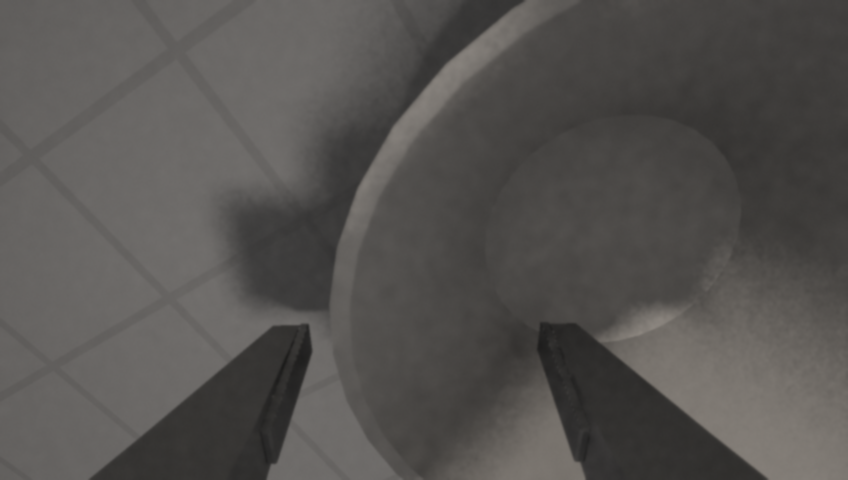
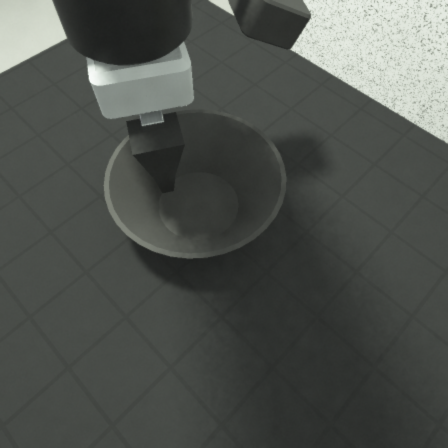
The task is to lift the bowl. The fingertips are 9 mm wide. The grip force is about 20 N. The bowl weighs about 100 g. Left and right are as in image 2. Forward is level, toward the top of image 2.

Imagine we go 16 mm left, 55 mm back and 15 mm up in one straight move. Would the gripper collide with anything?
Yes
